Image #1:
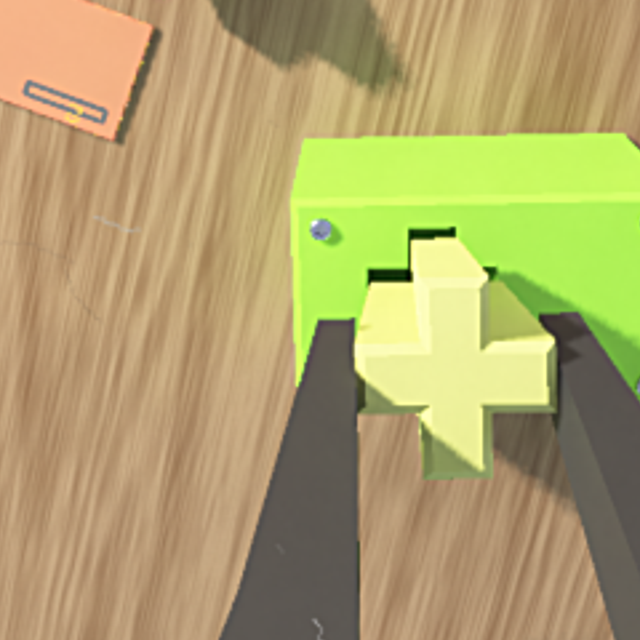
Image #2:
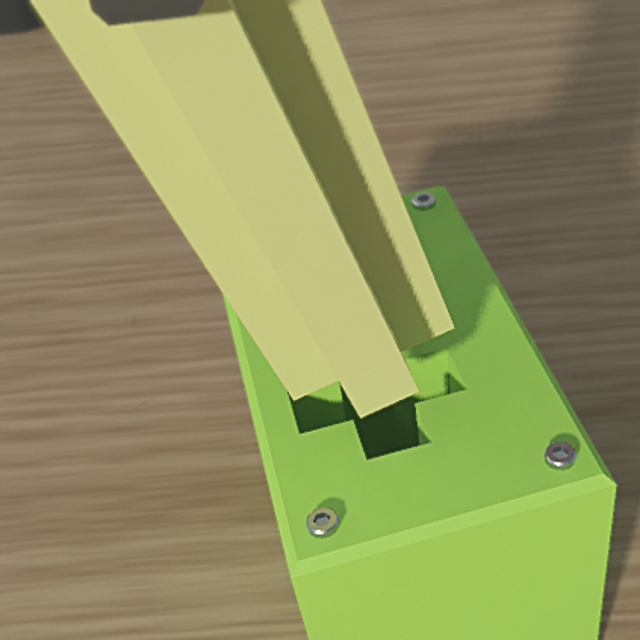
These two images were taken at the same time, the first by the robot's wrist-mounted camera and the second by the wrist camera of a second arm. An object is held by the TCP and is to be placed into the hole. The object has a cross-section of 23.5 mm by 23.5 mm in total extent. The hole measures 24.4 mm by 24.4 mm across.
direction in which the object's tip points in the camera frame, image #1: [0.02, 0.05, 1.00]
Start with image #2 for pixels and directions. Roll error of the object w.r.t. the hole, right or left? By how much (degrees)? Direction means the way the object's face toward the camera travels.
0°
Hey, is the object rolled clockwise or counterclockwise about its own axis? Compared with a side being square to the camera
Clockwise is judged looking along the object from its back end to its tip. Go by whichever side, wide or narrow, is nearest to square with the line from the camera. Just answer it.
clockwise
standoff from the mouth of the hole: 7.9 mm
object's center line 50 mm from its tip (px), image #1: x=446, y=343
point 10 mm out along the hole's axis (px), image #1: x=435, y=309
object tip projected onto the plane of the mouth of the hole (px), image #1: x=433, y=289
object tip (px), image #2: x=368, y=349
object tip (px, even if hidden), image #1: x=436, y=304
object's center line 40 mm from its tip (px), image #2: x=247, y=117
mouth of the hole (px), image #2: x=375, y=389
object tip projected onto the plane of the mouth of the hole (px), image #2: x=374, y=388
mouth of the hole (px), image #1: x=432, y=290
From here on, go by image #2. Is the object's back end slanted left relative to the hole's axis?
yes
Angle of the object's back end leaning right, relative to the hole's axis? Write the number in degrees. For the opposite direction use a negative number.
-13
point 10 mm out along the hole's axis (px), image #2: x=368, y=338
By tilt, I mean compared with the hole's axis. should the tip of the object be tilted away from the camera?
no
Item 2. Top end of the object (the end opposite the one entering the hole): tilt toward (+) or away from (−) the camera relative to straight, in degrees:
4°
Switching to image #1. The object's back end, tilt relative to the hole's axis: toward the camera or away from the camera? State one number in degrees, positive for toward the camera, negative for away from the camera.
14
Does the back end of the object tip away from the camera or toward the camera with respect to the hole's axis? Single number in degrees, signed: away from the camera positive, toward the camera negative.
-14
